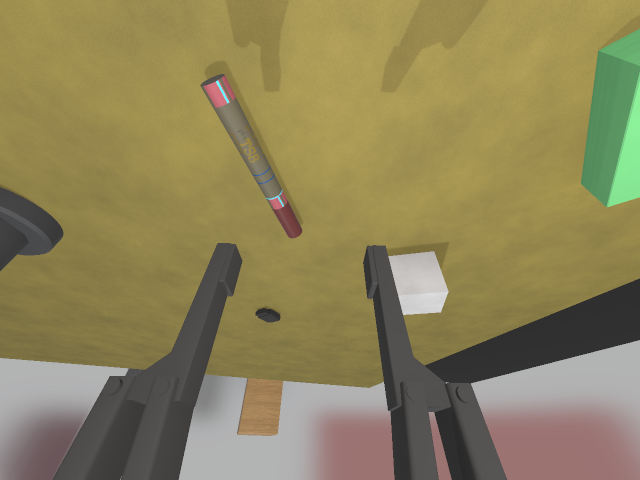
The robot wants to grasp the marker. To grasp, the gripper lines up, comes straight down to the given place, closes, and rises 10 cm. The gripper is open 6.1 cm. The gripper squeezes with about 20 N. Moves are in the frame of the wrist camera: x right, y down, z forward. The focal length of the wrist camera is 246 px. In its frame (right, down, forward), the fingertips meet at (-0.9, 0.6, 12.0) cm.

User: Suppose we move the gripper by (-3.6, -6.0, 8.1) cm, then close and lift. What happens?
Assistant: It's held firmly, and lifts cleanly.

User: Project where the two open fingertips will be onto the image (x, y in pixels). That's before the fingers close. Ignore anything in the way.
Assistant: (228, 173) and (302, 174)

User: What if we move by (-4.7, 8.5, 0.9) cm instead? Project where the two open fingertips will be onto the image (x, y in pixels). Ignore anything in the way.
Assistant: (155, 412) and (271, 415)

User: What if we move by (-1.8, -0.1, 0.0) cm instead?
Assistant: (202, 249) and (327, 251)
